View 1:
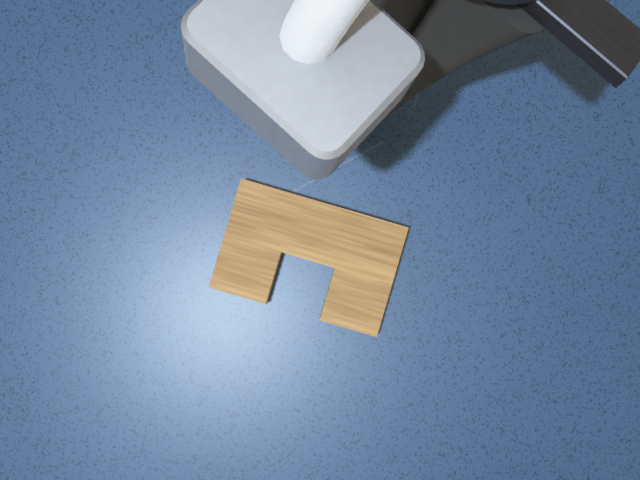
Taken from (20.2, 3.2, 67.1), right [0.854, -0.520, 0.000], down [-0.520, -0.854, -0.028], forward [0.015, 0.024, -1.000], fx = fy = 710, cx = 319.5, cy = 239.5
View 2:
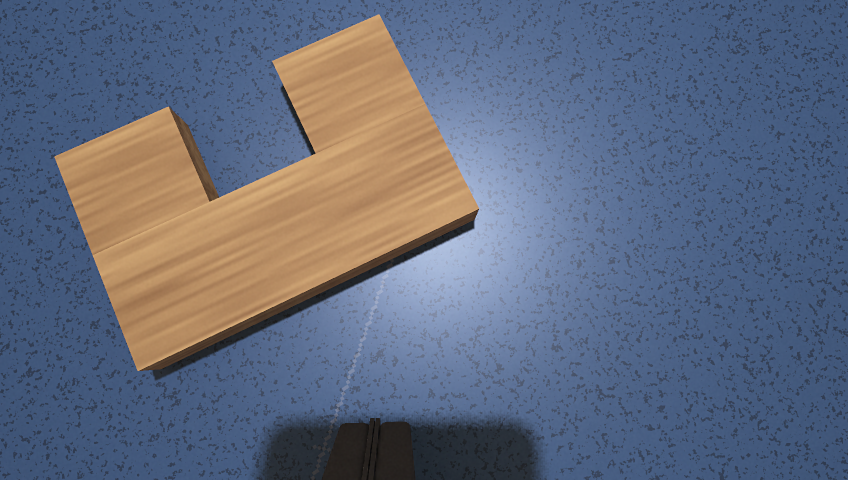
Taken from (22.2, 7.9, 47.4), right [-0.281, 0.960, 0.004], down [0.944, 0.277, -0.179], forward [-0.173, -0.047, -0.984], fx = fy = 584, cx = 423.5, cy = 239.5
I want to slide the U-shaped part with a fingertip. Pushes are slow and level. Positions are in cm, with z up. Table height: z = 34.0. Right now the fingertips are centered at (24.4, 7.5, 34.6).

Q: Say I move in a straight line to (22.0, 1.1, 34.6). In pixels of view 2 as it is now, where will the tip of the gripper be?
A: (133, 251)

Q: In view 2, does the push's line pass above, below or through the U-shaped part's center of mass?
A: Below it

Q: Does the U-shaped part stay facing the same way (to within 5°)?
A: No
